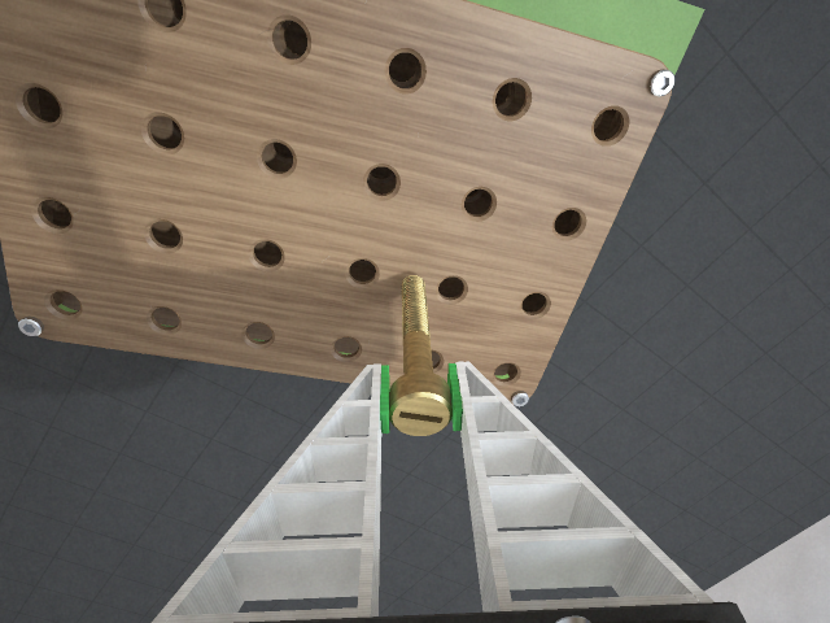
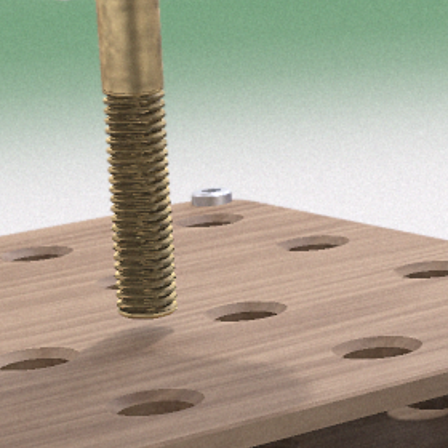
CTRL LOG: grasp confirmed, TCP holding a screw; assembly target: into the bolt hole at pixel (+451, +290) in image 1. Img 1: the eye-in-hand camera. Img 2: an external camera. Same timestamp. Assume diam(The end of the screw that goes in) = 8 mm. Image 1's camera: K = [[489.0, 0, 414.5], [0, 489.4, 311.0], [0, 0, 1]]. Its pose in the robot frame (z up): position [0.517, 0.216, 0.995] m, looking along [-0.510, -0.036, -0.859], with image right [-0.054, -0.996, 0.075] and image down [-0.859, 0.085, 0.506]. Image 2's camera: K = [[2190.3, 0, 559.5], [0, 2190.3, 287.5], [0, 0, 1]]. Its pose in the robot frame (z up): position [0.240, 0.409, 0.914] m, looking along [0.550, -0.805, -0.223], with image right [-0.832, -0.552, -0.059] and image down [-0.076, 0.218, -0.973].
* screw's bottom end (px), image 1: (413, 284)
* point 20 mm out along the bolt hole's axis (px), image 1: (460, 320)
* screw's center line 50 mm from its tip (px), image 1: (419, 393)
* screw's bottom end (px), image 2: (147, 310)
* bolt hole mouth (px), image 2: (245, 311)
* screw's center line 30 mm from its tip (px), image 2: (132, 84)
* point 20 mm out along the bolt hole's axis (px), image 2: (231, 164)
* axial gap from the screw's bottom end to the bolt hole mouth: 3 mm
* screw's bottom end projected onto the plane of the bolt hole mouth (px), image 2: (149, 331)
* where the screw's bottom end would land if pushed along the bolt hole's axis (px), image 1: (412, 280)
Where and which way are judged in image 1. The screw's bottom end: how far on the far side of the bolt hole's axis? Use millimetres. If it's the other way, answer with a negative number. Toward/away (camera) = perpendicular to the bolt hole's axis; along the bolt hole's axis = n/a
-7
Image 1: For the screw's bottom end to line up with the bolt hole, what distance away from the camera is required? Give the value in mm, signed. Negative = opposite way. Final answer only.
7
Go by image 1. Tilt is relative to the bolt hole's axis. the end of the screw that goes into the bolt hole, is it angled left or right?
right
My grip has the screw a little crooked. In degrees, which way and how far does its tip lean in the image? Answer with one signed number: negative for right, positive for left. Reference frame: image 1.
-3°
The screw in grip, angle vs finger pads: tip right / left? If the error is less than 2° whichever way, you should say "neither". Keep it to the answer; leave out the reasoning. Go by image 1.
neither
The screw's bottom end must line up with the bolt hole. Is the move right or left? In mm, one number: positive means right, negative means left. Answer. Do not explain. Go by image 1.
12
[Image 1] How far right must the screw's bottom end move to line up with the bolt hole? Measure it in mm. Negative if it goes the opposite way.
12
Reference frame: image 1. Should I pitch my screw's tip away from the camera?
Yes.
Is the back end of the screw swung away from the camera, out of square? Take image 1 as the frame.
Yes
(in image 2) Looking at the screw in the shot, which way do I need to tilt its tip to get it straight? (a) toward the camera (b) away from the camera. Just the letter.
a
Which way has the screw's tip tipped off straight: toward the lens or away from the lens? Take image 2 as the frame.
Away from the lens, by 6°.
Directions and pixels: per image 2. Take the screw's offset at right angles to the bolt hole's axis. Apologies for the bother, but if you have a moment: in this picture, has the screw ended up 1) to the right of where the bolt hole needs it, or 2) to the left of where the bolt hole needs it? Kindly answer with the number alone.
2
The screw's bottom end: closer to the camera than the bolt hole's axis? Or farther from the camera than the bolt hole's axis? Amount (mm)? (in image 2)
closer, 6 mm
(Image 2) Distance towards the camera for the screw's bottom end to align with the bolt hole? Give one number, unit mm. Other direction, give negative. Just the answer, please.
-6
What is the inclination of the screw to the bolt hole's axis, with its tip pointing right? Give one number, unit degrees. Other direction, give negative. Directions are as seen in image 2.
-2
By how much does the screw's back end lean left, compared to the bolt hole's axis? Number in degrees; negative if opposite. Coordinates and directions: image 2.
-2
